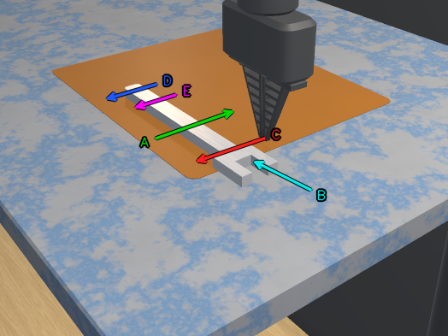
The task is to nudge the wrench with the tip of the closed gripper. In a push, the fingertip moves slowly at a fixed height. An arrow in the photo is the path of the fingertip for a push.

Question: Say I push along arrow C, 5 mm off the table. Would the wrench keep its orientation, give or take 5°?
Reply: No
